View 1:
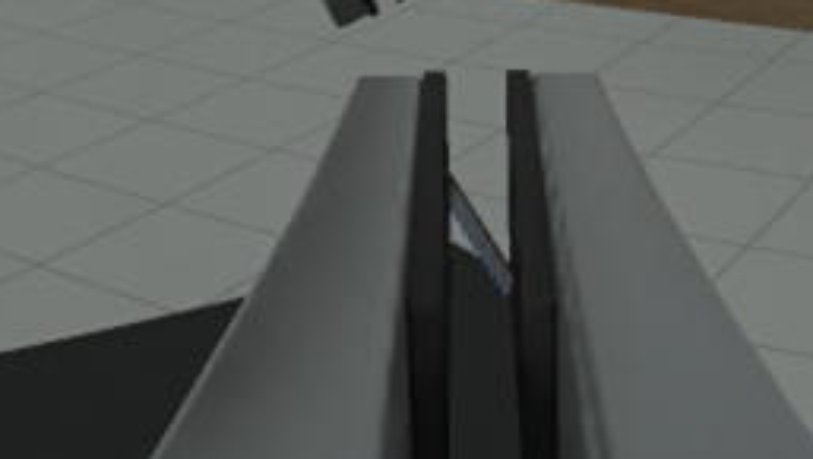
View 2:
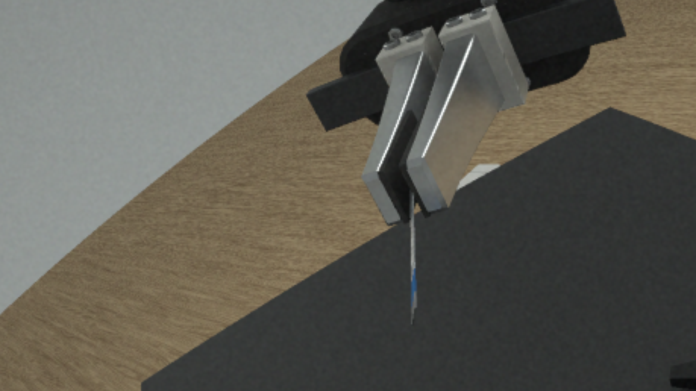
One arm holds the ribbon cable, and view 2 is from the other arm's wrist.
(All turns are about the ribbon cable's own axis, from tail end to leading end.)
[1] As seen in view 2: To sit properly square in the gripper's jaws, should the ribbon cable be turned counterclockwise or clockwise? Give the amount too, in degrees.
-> counterclockwise, 30°
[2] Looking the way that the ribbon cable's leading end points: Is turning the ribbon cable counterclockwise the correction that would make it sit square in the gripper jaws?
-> no
